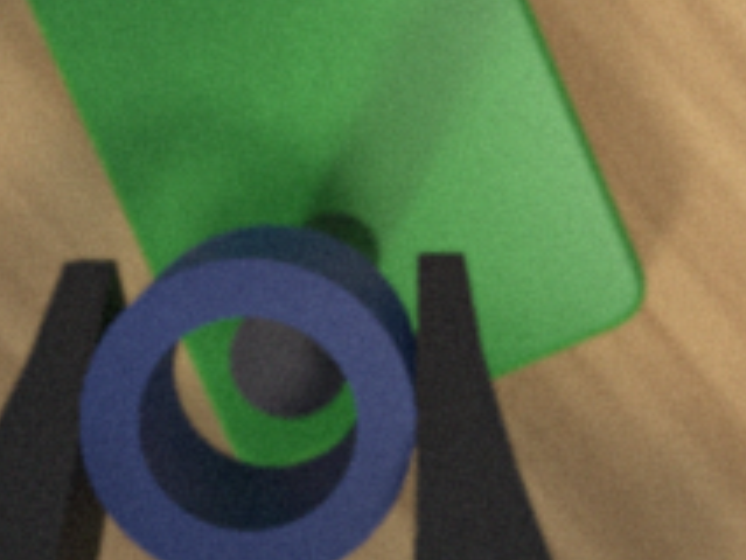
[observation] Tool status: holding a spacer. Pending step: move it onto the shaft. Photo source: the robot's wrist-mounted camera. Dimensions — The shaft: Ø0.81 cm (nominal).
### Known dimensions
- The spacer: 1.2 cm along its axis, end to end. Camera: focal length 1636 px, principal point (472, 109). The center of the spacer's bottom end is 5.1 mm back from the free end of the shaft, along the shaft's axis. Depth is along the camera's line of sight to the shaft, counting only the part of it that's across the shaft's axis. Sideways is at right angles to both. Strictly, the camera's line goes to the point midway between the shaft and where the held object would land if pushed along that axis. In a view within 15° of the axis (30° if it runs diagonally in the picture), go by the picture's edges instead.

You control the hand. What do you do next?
It's lined up and straight, so push it straight on.
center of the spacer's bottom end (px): (272, 370)
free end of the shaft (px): (289, 359)
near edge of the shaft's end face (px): (314, 304)
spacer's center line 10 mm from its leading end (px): (252, 414)
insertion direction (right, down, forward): [-0.01, -0.09, 1.00]
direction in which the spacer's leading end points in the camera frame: [-0.01, -0.09, 1.00]
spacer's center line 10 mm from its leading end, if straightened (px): (252, 414)
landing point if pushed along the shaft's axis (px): (281, 351)
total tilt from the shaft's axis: 0 degrees
